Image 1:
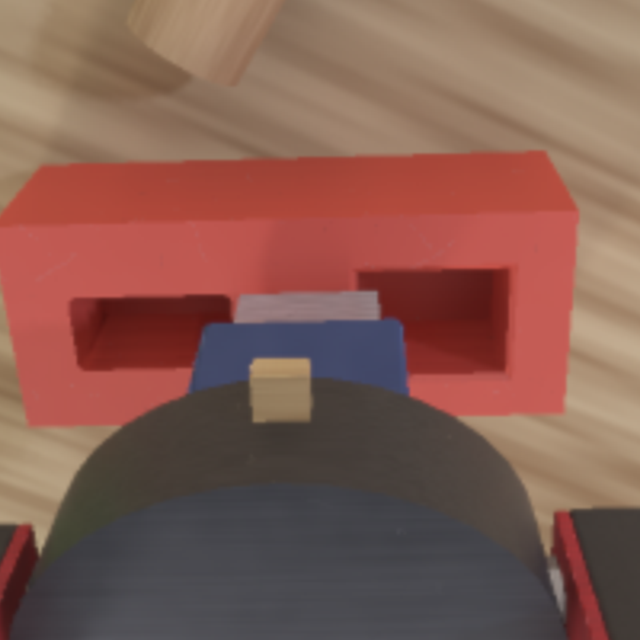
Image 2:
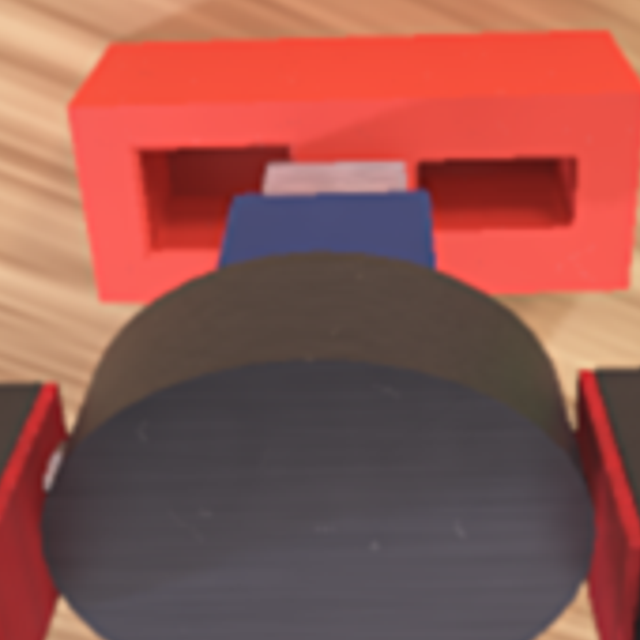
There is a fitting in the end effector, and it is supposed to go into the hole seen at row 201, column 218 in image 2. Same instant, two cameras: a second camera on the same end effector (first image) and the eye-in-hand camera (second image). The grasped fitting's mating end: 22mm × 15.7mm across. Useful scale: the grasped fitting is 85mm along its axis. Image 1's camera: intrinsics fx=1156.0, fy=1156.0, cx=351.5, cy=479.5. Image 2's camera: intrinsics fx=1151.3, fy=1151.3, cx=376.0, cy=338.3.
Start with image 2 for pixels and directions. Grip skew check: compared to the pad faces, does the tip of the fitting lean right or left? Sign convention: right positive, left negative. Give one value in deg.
0

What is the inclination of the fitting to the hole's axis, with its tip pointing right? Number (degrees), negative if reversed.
0

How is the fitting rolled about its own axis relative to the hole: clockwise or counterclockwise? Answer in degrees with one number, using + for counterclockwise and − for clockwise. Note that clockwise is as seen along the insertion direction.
0

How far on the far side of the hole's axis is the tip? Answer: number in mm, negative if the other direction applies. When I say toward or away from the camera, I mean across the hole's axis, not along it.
-4.5

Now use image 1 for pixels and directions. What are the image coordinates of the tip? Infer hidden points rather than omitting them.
(311, 335)

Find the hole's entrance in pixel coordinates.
(433, 325)

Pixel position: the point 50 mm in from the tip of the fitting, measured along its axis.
(300, 493)

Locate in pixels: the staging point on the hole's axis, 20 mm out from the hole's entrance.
(442, 378)

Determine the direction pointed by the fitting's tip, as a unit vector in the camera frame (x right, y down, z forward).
[0.00, -0.51, 0.86]

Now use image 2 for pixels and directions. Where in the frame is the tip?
(338, 205)

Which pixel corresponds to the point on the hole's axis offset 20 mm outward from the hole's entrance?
(203, 255)

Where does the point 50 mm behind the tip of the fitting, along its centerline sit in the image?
(329, 364)

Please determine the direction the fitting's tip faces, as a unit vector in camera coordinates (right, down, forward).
[0.00, -0.51, 0.86]

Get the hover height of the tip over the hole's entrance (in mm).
2.7 mm

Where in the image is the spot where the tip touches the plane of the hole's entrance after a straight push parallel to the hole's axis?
(339, 198)

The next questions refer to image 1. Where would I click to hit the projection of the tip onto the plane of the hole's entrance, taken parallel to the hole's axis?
(311, 329)
